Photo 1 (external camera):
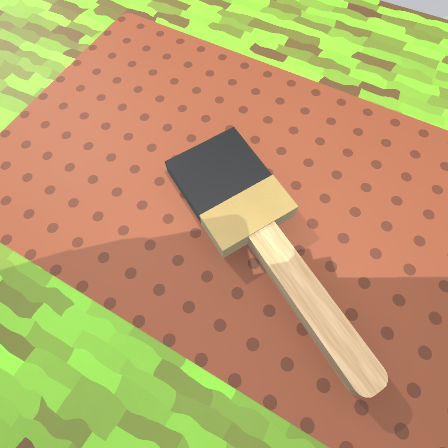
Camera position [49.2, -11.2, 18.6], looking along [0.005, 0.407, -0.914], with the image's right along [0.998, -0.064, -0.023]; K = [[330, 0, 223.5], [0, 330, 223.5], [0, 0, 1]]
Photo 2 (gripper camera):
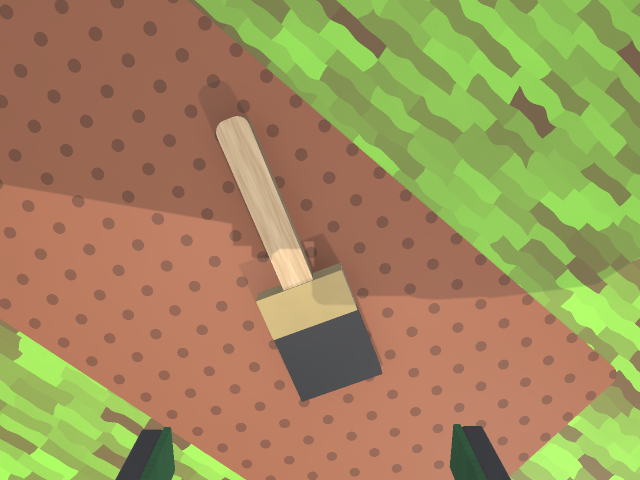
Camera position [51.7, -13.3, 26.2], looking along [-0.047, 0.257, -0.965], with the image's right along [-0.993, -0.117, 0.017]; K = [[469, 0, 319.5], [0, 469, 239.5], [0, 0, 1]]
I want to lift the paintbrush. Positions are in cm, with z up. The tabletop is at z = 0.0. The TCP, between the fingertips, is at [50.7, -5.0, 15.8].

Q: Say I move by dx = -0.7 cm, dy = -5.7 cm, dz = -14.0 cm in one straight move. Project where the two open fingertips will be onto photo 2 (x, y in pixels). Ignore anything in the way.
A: [268, 168] and [407, 168]

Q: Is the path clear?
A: Yes.

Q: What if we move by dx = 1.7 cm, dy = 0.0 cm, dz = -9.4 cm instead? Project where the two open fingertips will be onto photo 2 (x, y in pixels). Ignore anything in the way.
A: [195, 300] and [355, 299]

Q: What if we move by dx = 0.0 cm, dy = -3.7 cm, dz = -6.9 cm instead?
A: [228, 242] and [417, 241]

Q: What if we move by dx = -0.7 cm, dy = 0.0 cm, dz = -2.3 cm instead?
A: [217, 398] and [450, 395]

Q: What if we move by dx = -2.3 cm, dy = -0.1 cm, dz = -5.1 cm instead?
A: [277, 354] and [473, 352]

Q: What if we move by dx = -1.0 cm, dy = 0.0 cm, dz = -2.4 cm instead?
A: [228, 396] and [459, 394]

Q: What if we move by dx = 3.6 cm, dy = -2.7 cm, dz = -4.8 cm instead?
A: [108, 272] and [321, 271]

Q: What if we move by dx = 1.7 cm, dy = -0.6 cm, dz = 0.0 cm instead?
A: [107, 423] and [390, 420]
